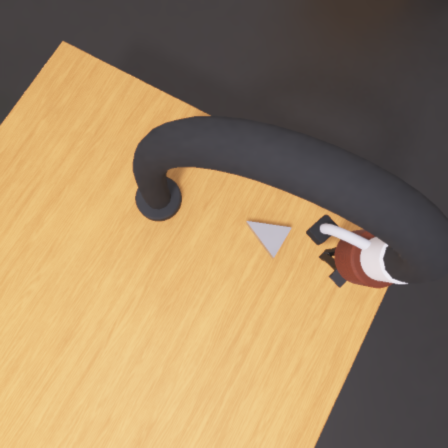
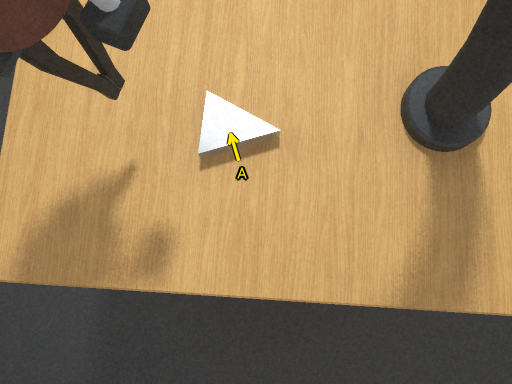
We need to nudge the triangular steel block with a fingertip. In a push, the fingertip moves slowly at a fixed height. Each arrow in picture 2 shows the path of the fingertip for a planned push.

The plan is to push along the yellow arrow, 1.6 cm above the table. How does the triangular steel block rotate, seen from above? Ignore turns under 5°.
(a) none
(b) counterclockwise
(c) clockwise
a
